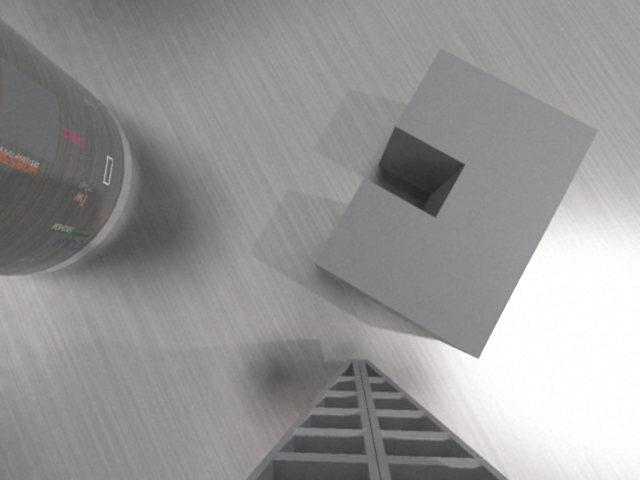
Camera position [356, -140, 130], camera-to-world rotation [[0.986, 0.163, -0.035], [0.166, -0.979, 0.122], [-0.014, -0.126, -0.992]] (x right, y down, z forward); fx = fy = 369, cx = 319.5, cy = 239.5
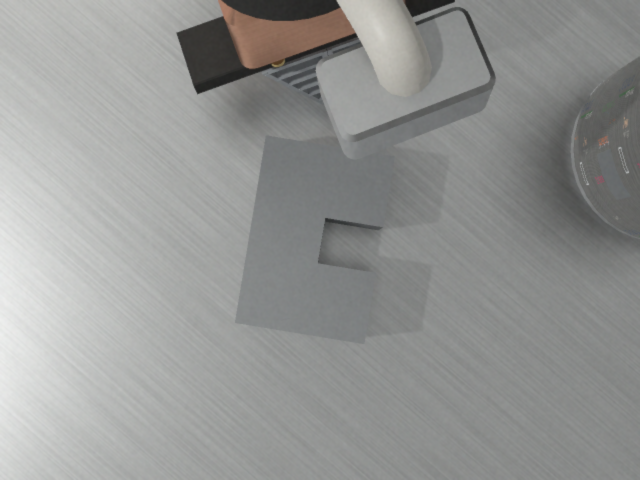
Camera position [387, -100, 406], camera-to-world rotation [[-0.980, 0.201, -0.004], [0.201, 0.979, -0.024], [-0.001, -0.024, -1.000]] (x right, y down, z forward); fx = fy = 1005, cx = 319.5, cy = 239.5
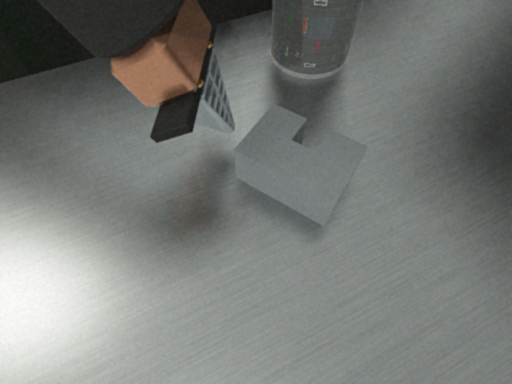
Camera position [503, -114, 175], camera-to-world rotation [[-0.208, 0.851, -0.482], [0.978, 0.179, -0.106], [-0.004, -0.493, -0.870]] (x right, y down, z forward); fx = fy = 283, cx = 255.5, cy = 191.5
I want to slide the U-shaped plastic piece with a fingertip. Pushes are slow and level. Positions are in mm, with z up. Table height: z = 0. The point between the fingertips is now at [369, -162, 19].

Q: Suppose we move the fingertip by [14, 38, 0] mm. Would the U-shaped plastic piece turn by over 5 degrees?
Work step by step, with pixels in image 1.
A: The push goes from [357, 368] to [424, 248].
In image 1, it goes mostly up.
The center of mass is at [444, 211].
The push's line passes through the center of mass.
Pushing up, through the center of mass, slides it with almost no turn.
Answer: No
